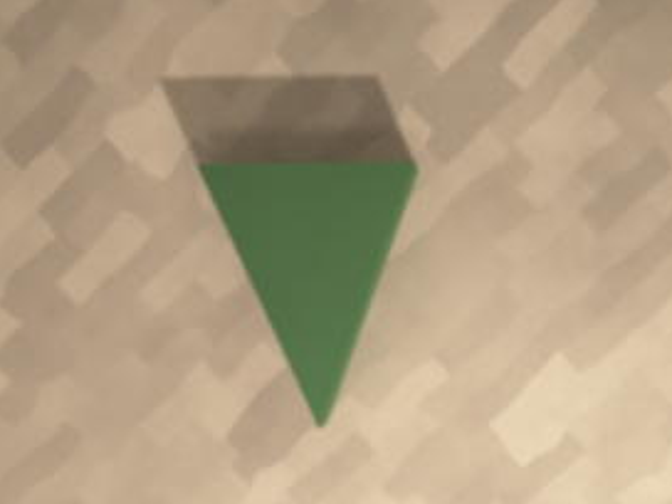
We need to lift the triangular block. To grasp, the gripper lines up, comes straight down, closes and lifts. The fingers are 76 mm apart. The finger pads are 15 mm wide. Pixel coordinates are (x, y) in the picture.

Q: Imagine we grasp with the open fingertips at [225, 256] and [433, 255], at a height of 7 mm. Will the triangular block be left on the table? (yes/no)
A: no
